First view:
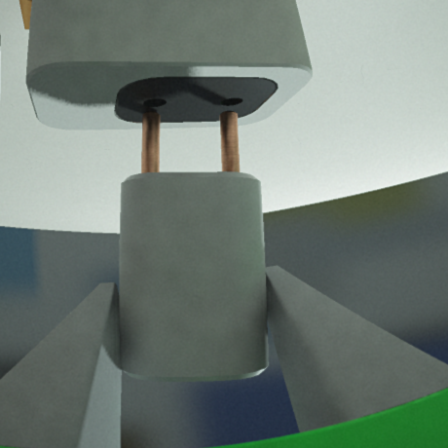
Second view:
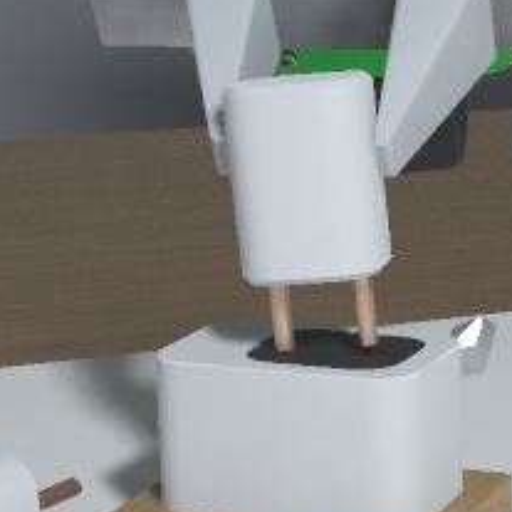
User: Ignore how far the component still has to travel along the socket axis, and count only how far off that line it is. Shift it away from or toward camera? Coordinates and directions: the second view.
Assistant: Away
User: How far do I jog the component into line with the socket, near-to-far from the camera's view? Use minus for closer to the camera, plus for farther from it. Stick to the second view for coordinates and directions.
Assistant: +3.9 mm
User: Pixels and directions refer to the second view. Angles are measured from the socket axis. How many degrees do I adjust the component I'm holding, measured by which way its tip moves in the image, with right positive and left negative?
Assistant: -5°
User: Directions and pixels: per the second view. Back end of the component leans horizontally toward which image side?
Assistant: Left
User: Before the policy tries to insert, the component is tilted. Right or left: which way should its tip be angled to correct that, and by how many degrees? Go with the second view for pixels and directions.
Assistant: Left, 5 degrees
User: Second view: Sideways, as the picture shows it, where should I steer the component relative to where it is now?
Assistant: Further right
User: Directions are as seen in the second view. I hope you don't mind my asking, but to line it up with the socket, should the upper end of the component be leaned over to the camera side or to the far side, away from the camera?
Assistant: Camera side
